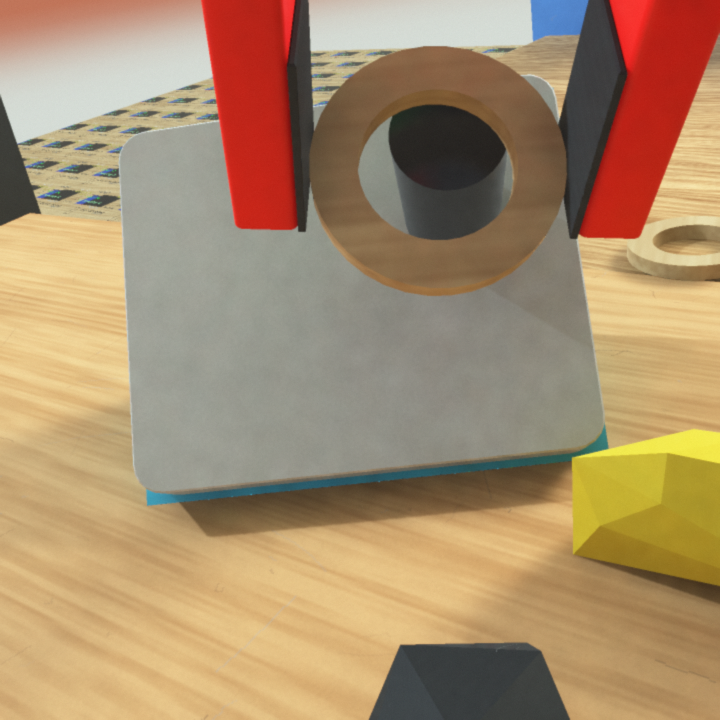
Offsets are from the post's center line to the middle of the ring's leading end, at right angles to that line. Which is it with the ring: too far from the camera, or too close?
Too close to the camera, 12.3 mm.
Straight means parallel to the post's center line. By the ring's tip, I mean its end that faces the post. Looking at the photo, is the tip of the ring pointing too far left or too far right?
It's pointing too far left.
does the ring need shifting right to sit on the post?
yes
